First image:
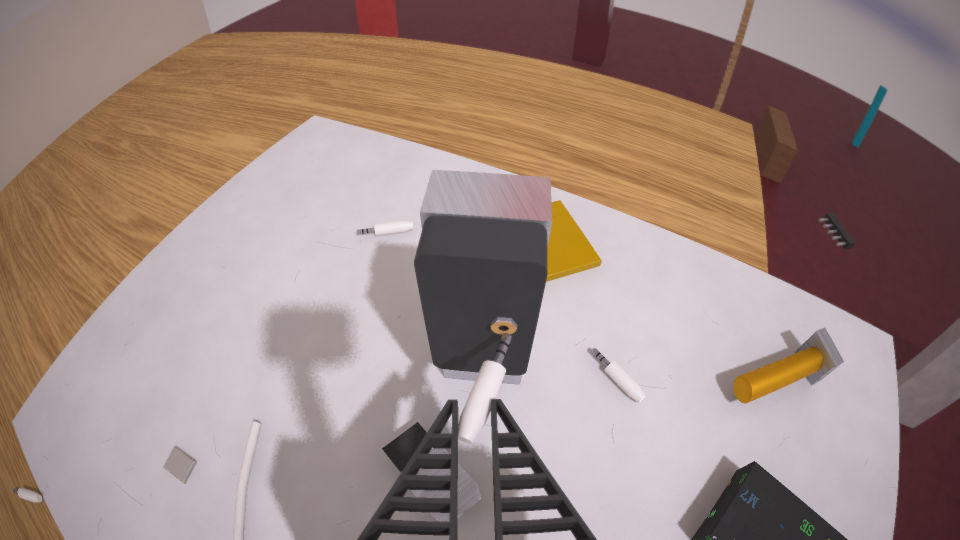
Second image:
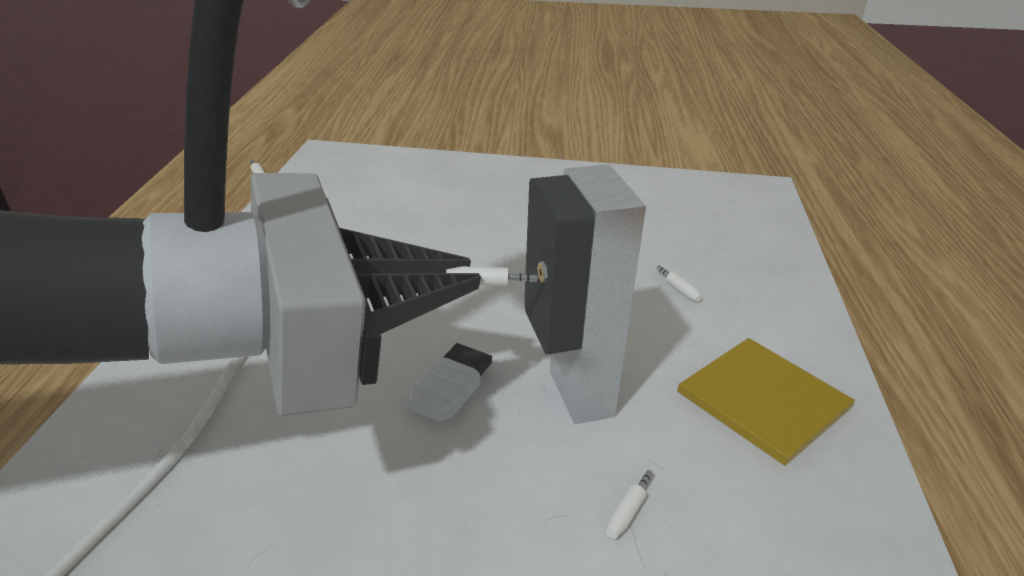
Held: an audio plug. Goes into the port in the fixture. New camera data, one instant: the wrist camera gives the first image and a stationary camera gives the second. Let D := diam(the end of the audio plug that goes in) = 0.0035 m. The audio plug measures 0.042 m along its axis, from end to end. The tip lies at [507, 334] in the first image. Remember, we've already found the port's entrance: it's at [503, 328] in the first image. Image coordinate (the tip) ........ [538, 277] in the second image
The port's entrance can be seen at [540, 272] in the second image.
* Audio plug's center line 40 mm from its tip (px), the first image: [466, 434]
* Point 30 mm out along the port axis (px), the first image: [497, 406]
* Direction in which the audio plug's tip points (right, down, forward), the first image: [0.35, -0.72, 0.60]
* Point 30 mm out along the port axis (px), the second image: [476, 280]
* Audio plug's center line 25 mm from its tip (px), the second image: [483, 276]
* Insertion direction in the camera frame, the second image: [0.97, -0.13, 0.23]
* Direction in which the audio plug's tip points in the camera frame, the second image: [1.00, 0.03, 0.02]
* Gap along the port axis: 1.5 mm
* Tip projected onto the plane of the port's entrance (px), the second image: [541, 277]
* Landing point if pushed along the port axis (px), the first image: [507, 331]
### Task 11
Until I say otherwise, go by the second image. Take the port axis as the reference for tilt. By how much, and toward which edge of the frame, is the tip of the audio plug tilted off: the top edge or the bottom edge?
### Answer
9.1° toward the bottom edge
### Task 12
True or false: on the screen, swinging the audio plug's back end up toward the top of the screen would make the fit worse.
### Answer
True
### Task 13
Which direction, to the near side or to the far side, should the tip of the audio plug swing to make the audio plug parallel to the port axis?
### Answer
Far side
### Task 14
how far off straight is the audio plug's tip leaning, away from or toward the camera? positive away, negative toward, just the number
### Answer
-12.2°
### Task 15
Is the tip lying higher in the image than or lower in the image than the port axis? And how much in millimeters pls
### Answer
Lower, 2.4 mm
